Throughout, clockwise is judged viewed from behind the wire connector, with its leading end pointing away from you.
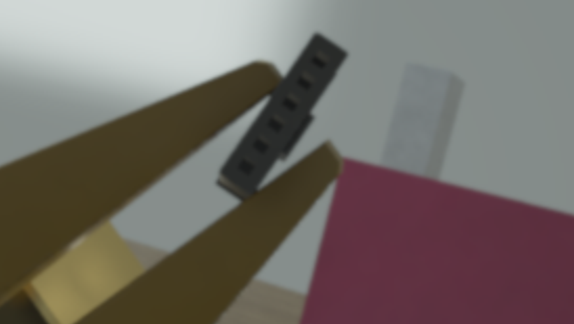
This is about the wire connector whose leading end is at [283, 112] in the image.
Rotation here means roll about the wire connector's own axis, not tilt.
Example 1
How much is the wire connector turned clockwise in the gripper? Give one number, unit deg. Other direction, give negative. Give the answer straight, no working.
19
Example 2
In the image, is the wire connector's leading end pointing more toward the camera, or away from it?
toward
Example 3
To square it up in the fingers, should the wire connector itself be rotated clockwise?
no
